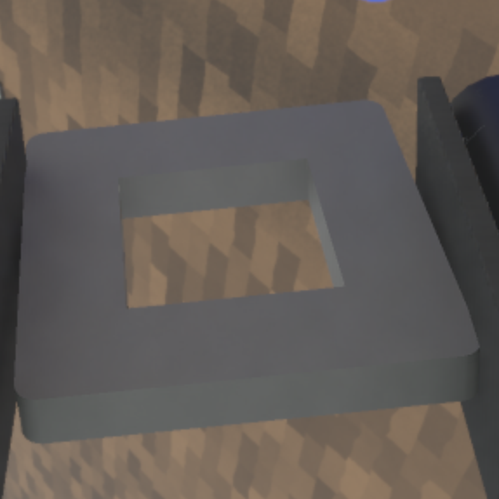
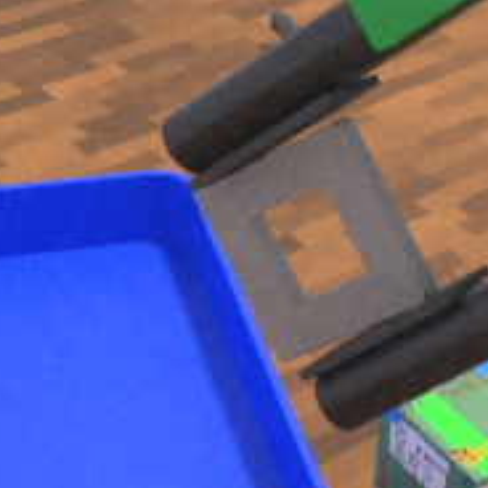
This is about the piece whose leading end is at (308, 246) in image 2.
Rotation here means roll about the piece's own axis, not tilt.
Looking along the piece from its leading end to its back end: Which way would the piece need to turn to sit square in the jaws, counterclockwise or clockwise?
counterclockwise
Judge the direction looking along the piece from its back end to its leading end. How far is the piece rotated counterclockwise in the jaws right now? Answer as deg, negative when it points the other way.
4
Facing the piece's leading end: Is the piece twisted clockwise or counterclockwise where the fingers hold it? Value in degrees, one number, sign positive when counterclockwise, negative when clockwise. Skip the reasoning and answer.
-4
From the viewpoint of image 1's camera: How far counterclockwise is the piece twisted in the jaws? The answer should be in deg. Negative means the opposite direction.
4
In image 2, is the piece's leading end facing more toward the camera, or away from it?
toward
